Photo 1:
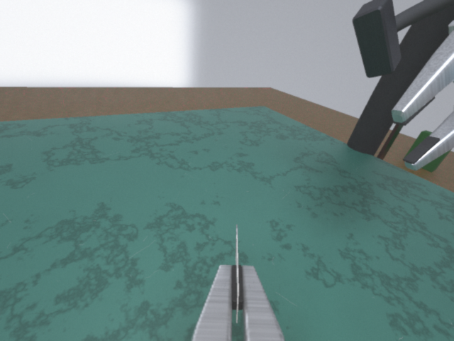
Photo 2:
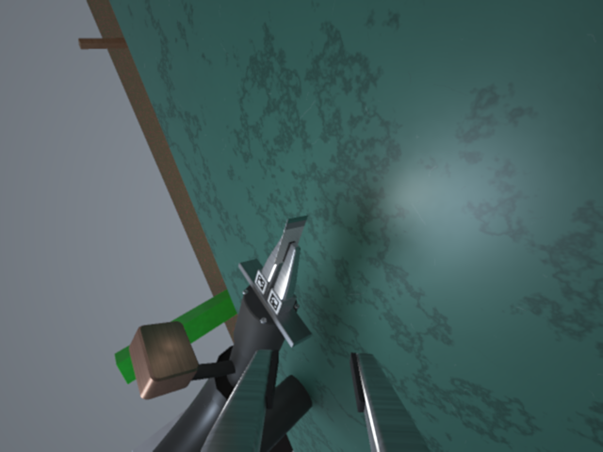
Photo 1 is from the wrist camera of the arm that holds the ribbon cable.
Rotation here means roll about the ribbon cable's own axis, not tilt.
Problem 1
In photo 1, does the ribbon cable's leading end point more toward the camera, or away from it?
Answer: Away
